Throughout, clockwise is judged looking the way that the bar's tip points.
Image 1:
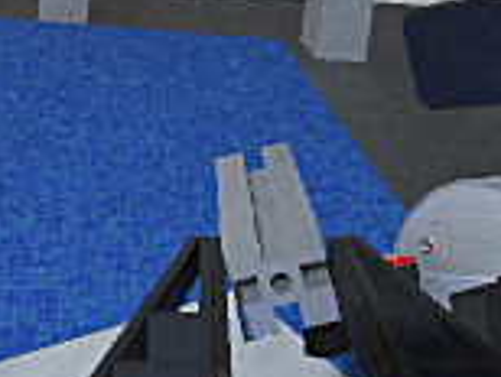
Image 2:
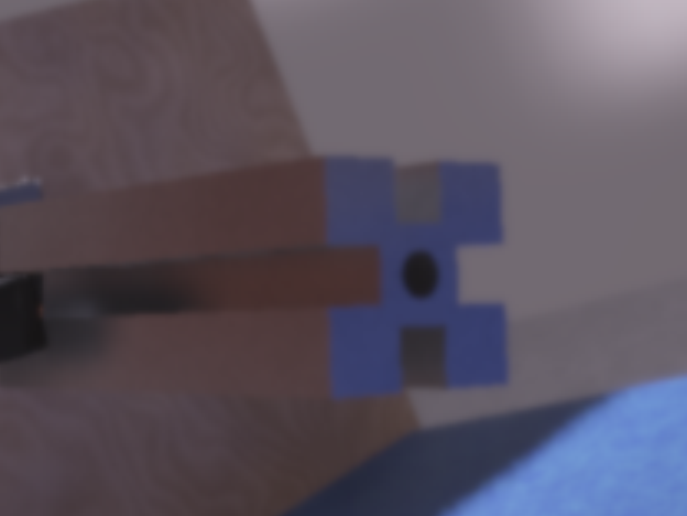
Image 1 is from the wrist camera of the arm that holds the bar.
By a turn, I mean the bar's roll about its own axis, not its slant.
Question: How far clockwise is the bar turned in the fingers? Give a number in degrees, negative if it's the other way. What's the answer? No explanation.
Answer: -13.5
